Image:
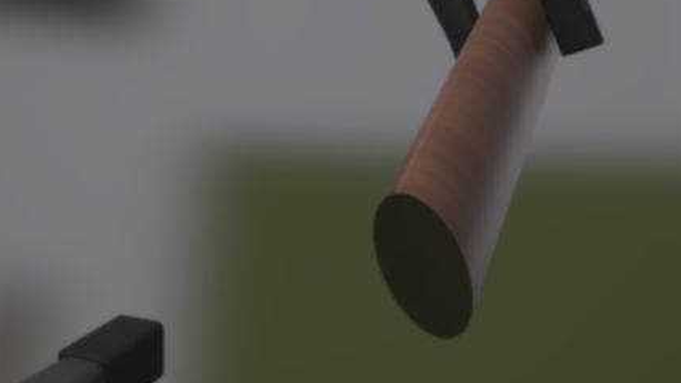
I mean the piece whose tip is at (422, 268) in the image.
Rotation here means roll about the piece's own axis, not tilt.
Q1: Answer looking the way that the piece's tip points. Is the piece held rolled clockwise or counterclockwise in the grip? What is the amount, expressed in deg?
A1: Counterclockwise, 18°
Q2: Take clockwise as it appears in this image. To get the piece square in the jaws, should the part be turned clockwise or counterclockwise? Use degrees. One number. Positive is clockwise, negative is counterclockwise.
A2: -18
